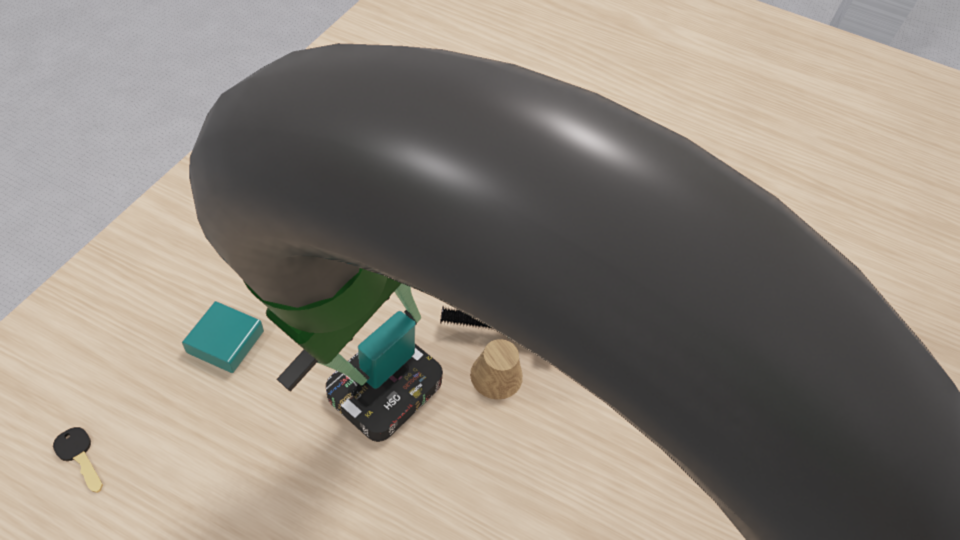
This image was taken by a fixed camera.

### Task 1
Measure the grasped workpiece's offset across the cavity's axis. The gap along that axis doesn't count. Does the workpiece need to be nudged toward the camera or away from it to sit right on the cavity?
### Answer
Toward it
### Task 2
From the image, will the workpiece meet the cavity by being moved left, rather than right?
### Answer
Yes
